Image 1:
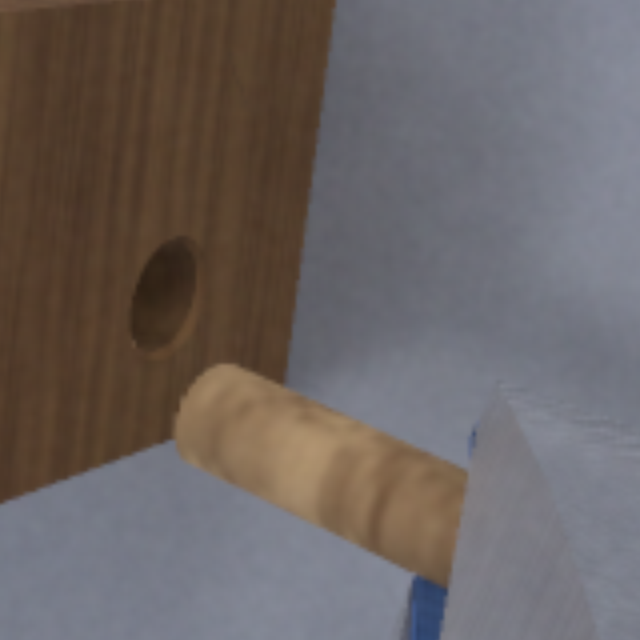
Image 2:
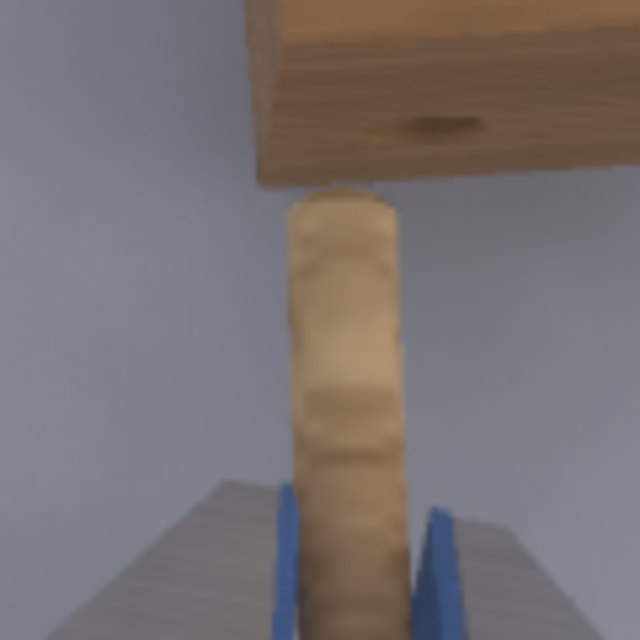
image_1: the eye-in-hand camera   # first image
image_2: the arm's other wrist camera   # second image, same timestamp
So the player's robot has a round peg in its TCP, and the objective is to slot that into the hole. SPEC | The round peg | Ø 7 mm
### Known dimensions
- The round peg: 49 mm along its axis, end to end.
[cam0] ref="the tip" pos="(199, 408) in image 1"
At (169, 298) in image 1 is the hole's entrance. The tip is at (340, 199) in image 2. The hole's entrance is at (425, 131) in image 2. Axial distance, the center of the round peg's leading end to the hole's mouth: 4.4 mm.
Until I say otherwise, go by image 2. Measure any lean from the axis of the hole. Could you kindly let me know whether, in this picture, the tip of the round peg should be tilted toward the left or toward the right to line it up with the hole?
The tip should be tilted toward the left.
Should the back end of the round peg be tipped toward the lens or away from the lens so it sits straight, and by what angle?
Away from the lens, 7°
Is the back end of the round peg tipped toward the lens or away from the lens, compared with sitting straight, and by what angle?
Toward the lens, 7°
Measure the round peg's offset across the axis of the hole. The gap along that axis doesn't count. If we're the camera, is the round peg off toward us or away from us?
toward us
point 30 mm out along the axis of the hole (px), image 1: (576, 425)
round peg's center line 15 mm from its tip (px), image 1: (380, 493)
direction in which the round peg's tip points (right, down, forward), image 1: [-0.80, -0.31, 0.51]
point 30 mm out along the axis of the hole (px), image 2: (466, 597)
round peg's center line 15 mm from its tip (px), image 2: (348, 430)
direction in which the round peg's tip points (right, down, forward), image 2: [-0.03, -0.96, 0.27]
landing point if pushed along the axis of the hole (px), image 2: (335, 132)
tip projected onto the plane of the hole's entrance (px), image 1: (145, 390)
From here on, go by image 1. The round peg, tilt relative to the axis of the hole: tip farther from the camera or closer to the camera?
farther
